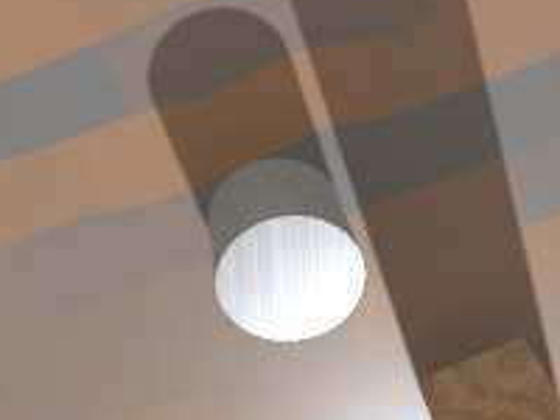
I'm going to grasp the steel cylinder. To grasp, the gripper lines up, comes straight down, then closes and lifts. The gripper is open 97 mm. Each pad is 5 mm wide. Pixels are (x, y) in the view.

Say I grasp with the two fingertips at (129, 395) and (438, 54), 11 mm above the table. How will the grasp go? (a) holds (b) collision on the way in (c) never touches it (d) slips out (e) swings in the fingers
a
